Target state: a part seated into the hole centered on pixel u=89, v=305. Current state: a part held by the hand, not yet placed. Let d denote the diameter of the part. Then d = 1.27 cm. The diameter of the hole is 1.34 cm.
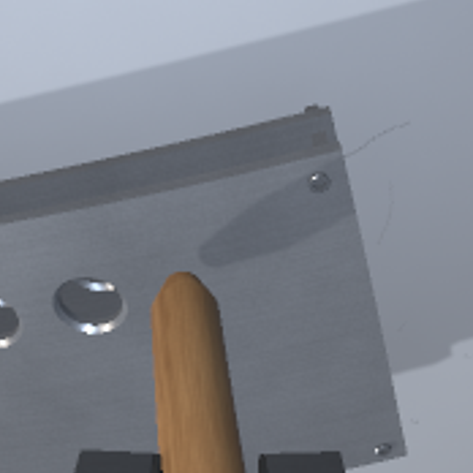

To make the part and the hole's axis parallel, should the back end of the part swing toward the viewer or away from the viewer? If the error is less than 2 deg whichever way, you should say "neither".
neither
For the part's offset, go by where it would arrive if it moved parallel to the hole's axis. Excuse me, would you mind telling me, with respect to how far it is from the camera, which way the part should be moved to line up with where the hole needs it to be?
Farther from the camera
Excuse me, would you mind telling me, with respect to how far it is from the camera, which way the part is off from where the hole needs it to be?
Too near the camera
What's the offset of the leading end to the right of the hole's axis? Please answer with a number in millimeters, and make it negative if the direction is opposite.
18
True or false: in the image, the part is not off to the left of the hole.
True
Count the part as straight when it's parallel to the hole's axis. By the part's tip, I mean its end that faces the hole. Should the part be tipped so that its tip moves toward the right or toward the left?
Its tip should move toward the right.
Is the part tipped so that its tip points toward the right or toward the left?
Its tip points toward the left.
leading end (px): (182, 285)
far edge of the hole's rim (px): (88, 328)
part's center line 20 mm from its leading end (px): (189, 357)
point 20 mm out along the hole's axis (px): (78, 375)
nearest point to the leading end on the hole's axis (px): (87, 320)
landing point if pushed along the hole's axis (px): (182, 270)
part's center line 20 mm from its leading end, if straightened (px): (179, 357)
